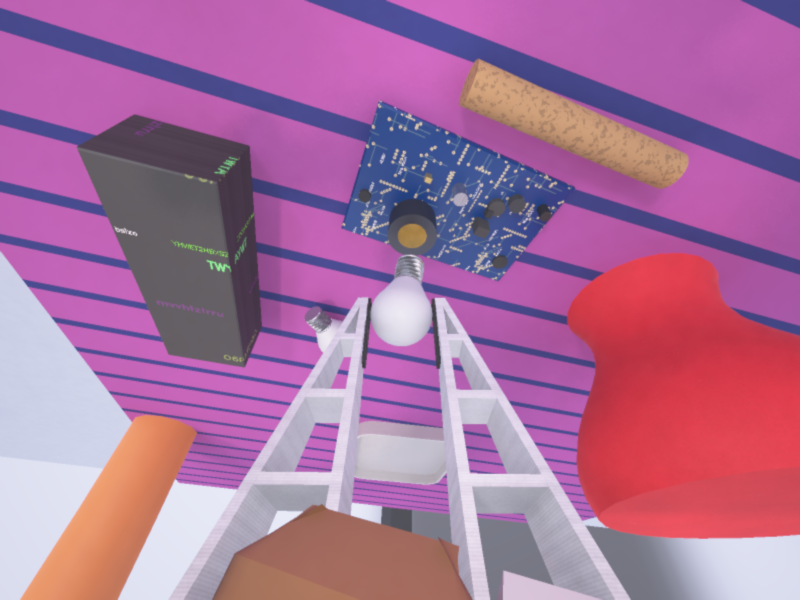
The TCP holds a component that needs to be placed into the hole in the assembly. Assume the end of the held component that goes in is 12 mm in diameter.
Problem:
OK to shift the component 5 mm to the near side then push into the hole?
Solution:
No. Swing the component's back end 6.8° right and 11.3° to the near side, pivoting on its leading end. Then make that move, and slide it straight in.
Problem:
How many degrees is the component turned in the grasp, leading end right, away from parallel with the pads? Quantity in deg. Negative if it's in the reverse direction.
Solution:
8.6
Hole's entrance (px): (412, 236)
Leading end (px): (410, 262)
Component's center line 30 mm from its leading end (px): (399, 323)
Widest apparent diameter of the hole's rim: 29 px
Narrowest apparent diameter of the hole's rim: 24 px
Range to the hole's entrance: 15.0 cm
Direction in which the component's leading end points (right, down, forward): [0.16, -0.84, 0.52]
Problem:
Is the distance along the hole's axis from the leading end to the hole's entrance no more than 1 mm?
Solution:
No
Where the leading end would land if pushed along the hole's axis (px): (411, 245)
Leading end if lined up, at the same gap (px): (411, 254)
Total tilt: 13.2°
